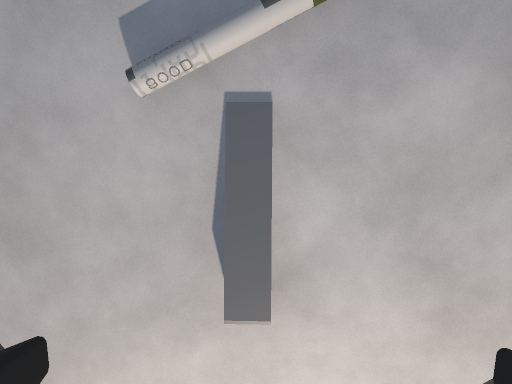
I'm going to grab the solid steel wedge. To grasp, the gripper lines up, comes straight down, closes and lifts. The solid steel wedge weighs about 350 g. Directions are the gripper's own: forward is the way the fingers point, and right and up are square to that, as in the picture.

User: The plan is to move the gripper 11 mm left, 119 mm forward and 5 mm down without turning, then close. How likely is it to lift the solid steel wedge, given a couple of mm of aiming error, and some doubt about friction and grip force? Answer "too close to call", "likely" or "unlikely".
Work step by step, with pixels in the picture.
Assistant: Open fingertips: [153, 234] and [346, 237]
Their height above the table: 7 mm
Way in: clear.
The fingers overlap it by 12 mm from their tips.
Width at the pads: 24 mm
Once gripped, the pads press on it head-on.
Weight: about 350 g
Center of mass: [248, 237], 1 mm horizontally from the middle of where it's gripped
The pads can hold that.
Answer: likely
